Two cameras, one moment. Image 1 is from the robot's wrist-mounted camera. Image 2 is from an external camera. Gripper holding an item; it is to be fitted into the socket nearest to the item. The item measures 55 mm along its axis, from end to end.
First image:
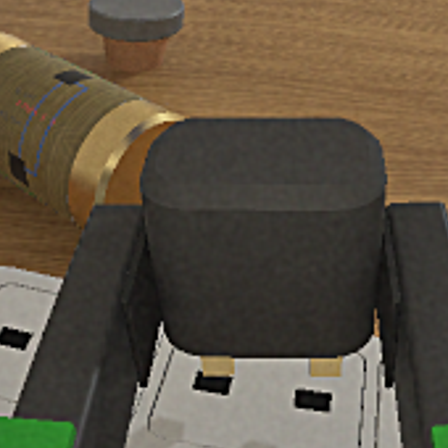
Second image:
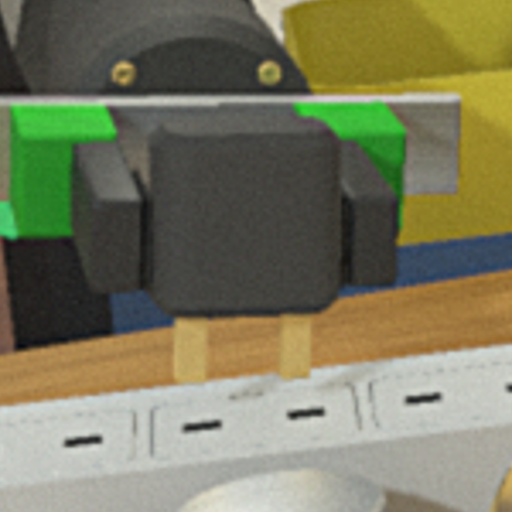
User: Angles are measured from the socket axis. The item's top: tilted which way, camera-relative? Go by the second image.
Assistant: Away from the camera.

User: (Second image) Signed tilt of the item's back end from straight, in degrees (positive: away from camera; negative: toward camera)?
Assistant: +2.9°

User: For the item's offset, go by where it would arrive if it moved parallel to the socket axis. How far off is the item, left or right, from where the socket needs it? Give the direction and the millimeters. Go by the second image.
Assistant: 1.5 mm left

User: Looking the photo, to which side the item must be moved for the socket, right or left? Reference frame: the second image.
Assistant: Right

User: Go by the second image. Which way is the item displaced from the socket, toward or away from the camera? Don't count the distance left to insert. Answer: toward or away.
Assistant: away

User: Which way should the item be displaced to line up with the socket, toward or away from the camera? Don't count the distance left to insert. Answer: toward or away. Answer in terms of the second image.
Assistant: toward

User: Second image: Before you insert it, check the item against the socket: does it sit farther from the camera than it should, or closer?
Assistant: Farther

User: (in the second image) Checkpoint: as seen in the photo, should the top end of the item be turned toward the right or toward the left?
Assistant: left
